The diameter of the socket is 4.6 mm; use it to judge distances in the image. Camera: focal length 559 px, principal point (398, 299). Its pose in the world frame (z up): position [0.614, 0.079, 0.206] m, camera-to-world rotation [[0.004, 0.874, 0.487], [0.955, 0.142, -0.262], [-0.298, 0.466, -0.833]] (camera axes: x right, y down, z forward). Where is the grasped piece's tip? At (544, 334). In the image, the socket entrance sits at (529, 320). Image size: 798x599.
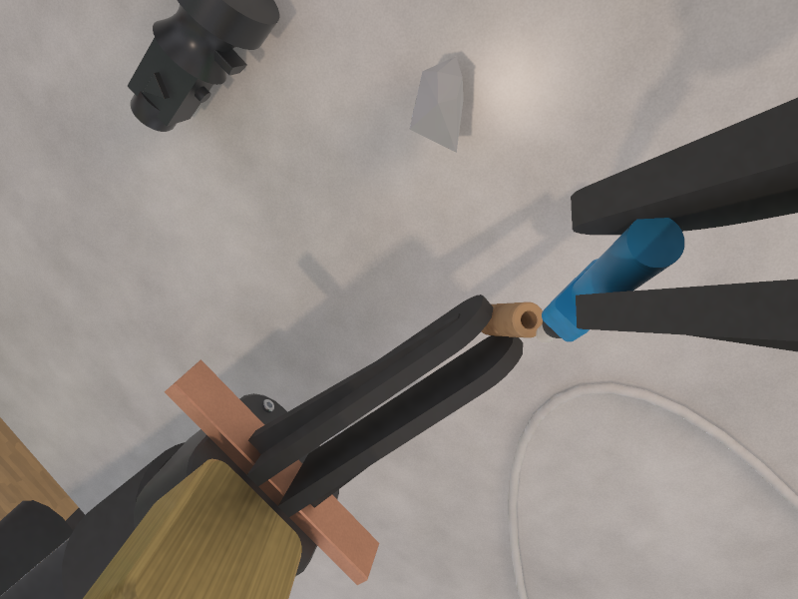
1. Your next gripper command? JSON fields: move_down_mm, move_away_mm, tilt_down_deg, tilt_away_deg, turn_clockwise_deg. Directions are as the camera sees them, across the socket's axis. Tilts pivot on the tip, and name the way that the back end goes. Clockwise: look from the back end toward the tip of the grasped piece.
{"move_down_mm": -3.4, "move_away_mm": -0.5, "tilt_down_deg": 10, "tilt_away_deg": 20, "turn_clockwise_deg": 0}

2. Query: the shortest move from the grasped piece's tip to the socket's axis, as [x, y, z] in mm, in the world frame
[-3.0, -0.8, -1.5]

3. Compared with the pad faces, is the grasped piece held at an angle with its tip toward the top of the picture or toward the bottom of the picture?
Down

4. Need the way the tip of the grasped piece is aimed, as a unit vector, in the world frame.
[0.66, -0.16, -0.73]

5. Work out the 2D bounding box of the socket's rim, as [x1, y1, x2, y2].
[521, 310, 537, 329]

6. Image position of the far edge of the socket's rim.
(537, 320)

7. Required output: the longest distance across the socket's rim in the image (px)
18

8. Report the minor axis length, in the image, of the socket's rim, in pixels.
16

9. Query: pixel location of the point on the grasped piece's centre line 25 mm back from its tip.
(568, 314)

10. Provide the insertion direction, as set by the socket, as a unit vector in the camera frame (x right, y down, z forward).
[-0.27, 0.03, 0.96]

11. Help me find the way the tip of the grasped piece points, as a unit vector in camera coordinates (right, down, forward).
[0.07, 0.22, 0.97]

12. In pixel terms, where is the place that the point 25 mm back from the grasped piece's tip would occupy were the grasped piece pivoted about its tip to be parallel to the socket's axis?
(610, 337)

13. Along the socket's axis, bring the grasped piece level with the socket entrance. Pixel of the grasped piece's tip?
(530, 333)
